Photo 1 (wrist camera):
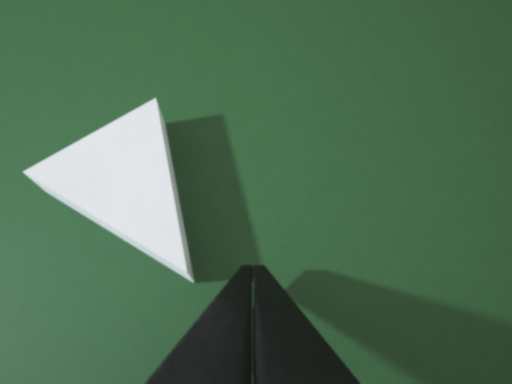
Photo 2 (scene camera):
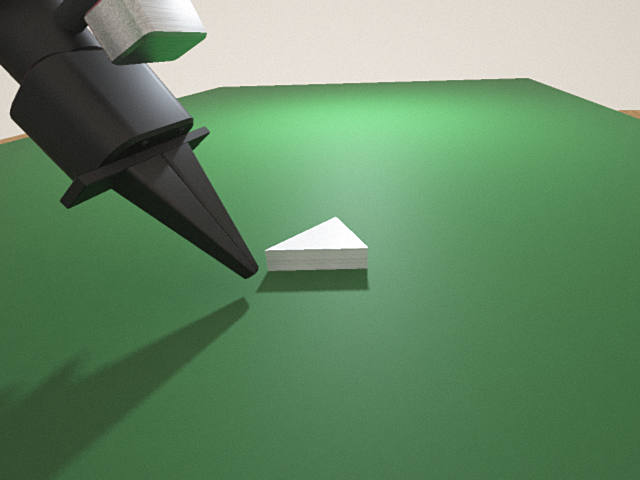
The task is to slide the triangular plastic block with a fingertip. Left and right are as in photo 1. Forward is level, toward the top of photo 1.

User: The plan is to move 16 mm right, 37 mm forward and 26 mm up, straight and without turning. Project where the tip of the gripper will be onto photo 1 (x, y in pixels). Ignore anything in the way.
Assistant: [301, 145]

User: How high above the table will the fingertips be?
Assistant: 38 mm

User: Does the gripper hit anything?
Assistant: No
